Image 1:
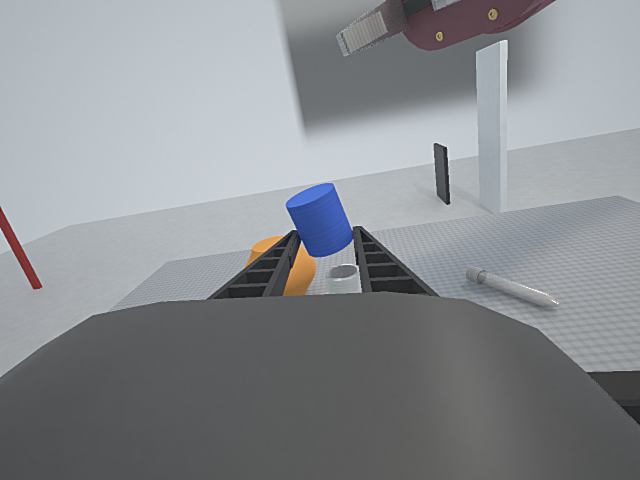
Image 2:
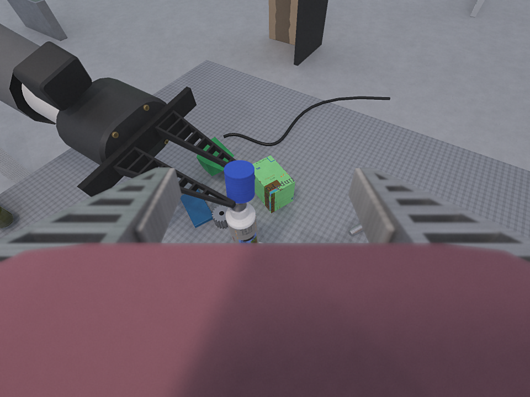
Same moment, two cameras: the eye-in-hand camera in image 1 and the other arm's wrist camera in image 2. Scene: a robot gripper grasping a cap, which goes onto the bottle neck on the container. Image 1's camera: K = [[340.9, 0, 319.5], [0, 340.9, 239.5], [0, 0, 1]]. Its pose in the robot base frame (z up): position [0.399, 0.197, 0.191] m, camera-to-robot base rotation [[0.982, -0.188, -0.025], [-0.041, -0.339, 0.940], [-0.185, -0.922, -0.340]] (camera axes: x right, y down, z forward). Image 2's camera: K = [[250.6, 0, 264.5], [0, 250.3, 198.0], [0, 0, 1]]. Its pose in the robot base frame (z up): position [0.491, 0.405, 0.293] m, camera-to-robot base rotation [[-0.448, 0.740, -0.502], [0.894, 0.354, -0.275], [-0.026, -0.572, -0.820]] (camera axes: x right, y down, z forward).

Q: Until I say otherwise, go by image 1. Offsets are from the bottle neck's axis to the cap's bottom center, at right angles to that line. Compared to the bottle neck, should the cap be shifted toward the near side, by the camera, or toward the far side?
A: Toward the near side, 2 mm.

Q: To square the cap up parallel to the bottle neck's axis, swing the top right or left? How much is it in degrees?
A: right, 11.7°

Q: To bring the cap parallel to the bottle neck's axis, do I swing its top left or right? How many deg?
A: right, 11.7°
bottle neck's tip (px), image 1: (342, 271)
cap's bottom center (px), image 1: (330, 244)
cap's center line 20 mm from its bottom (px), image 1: (313, 203)
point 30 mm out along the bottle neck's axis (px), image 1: (330, 206)
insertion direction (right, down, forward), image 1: [0.18, 0.92, 0.34]
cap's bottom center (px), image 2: (240, 194)
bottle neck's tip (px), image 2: (238, 205)
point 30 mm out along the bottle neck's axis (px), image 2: (233, 181)
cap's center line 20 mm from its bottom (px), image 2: (239, 173)
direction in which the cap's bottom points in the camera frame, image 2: [-0.02, 0.73, 0.68]
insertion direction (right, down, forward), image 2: [0.03, 0.57, 0.82]
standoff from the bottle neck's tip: 13 mm
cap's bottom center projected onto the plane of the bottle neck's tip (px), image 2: (242, 203)
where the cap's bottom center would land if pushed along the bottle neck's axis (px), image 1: (335, 270)

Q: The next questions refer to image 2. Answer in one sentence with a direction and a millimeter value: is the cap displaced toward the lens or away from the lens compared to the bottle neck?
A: It is displaced 1 mm away from the lens.

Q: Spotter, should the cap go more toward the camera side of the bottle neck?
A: Yes
